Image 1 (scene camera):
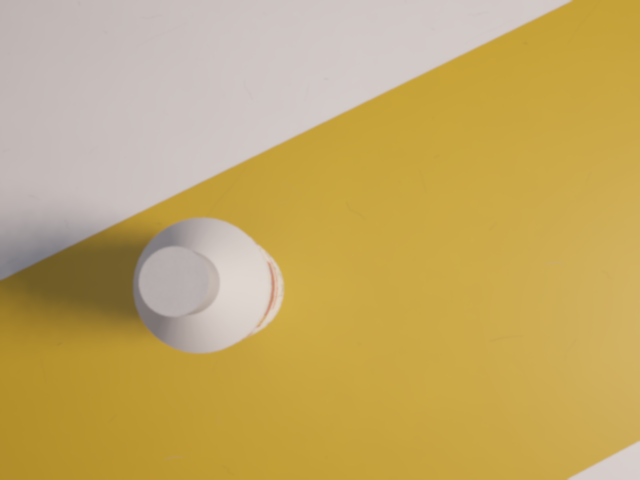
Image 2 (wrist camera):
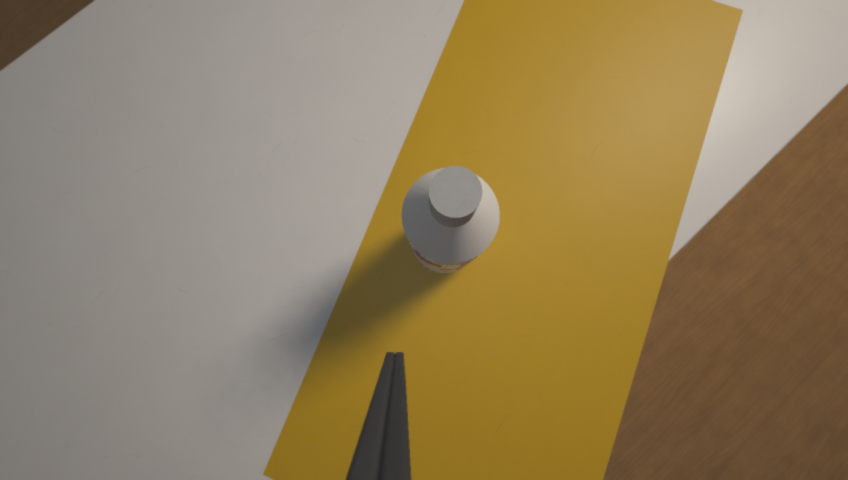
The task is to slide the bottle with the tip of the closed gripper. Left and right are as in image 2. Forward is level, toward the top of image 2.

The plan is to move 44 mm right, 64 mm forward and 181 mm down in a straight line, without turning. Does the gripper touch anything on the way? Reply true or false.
true
